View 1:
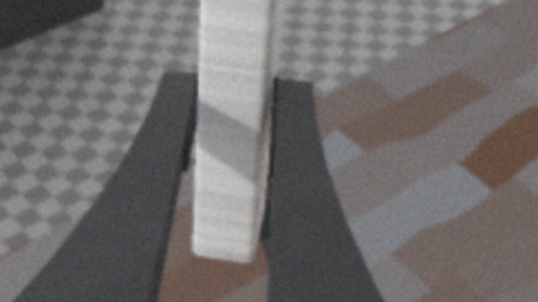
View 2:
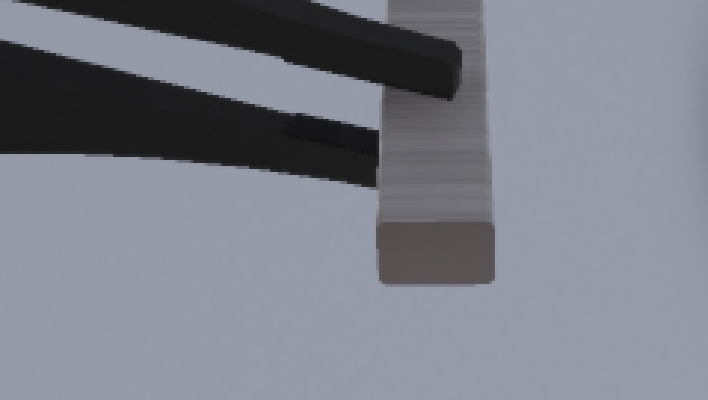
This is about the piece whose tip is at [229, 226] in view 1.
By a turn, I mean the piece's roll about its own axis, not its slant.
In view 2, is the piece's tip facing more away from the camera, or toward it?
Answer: Toward

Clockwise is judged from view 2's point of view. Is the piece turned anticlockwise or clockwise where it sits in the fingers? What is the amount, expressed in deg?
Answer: Anticlockwise, 6°
